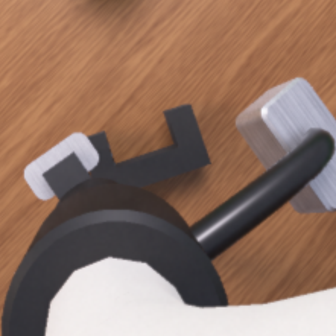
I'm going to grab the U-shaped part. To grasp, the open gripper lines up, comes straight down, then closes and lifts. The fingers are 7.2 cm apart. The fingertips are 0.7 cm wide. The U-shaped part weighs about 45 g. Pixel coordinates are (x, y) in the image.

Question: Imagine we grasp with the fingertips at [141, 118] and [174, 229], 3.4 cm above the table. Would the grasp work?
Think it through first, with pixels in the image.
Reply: Way in: clear.
Between the pads: nothing. They close 1.0 cm short of it.
Answer: No
